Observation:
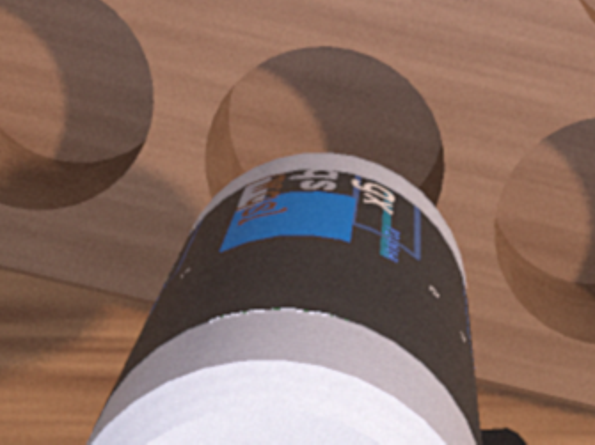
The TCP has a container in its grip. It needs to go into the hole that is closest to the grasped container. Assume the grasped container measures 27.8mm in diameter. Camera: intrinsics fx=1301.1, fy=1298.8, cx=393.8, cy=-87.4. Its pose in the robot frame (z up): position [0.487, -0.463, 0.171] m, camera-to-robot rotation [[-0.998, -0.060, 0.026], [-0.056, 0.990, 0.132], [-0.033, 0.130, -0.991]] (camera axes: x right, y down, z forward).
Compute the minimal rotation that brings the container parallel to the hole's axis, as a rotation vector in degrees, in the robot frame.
[-1, 1, 0]
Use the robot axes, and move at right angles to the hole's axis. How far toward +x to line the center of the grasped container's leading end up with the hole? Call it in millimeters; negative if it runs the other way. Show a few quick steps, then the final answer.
Move to the right ≈ -2.9 mm, along [-0.98, 0.18, 0.00]
Move away from the viewer ≈ -1.1 mm, along [0.18, 0.98, 0.00]
x: -2.9 × -0.98 + -1.1 × 0.18 = 2.6 mm
Final answer: 2.6
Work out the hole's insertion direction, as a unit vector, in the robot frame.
[0.00, 0.00, -1.00]
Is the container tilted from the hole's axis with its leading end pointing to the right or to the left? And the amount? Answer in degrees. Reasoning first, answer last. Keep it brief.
Leading end at (322, 285)
20 mm back along its center line: (305, 381)
If it were straight, that would be at (301, 386)
The difference has a component of 2.9 px to the right
At about 12.2 px/mm, that's 2.9 / 12.2 = 0.2 mm
Its rear end leans asin(0.2 / 20) = 1° that way, so its leading end points to the left
Final answer: 1° left
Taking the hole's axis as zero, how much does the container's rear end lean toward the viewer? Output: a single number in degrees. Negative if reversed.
1
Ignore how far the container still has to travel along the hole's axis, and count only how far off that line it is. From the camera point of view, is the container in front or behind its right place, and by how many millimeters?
Behind, 1.1 mm
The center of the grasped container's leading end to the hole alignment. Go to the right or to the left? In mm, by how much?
2.9 mm left
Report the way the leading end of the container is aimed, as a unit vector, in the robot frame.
[0.02, 0.02, -1.00]
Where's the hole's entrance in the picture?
(324, 163)
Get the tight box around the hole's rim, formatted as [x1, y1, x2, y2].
[205, 47, 443, 277]
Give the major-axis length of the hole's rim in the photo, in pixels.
240
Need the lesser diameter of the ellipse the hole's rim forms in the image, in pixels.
229
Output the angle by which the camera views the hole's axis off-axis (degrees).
19
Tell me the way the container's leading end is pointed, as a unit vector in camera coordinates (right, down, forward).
[0.02, -0.11, 0.99]
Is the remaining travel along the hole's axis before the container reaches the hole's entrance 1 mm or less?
No
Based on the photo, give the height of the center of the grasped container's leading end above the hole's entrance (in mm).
31.5
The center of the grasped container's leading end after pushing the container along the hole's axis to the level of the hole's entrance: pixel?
(345, 177)
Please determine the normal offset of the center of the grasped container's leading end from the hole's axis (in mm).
3.1
